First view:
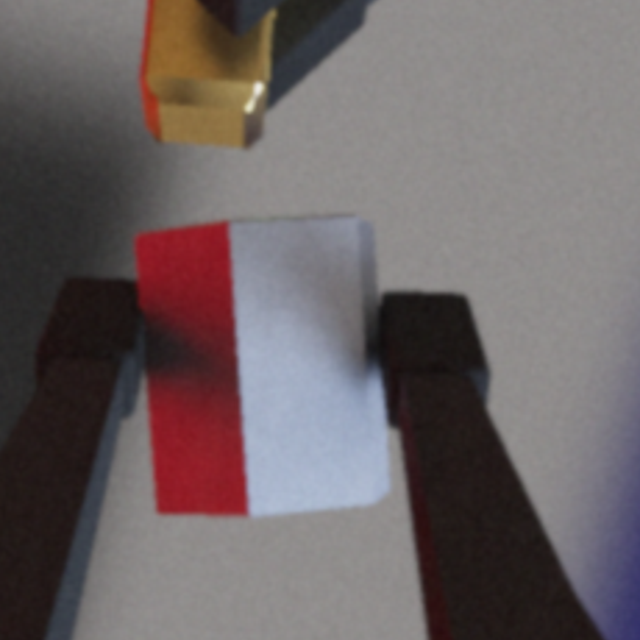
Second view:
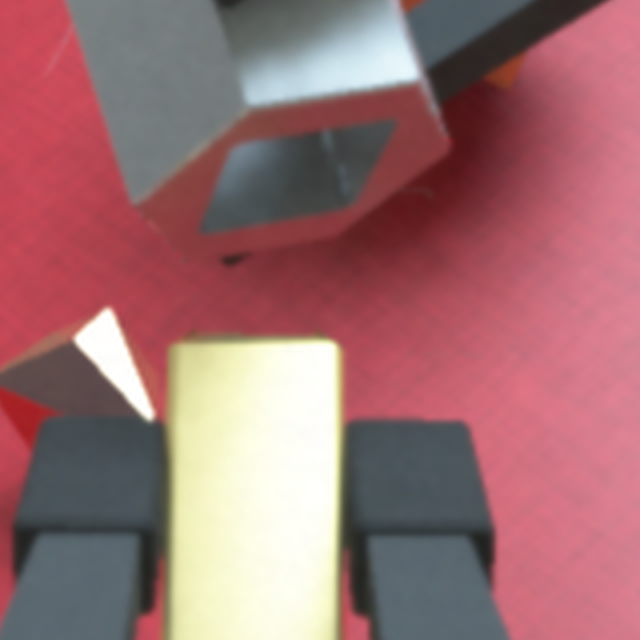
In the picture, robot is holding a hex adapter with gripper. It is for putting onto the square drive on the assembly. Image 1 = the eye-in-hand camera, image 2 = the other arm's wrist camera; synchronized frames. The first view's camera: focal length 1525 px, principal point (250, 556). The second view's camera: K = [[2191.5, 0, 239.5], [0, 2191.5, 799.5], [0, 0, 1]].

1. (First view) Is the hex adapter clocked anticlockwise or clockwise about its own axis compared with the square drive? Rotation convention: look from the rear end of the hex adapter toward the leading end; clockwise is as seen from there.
Anticlockwise
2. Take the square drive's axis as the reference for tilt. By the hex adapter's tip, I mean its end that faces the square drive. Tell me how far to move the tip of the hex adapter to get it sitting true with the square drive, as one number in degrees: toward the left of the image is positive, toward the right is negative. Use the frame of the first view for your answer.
-10°
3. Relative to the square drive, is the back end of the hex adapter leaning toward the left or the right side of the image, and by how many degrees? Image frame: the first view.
Toward the right side, 10 degrees
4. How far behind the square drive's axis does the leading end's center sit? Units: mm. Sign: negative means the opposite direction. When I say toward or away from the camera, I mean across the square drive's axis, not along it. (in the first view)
-3.2
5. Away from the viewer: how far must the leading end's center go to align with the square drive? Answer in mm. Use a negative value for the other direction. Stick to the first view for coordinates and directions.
3.2
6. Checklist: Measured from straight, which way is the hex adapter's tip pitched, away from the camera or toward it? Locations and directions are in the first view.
The tip is pitched 18° toward the camera.
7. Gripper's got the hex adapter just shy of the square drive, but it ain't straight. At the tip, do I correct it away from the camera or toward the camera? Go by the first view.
Away
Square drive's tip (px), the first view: (201, 126)
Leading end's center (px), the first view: (256, 227)
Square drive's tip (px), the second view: (255, 366)
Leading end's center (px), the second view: (295, 178)
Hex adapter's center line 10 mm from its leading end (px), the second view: (255, 59)
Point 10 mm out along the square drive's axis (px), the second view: (256, 252)
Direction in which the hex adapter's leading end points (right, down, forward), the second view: [0.30, 0.94, -0.18]
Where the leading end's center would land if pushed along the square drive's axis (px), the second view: (295, 317)
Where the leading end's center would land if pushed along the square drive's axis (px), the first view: (266, 118)
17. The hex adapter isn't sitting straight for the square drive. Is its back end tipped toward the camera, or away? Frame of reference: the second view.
Toward
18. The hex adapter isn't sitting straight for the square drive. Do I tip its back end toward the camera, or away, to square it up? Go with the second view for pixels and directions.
Away
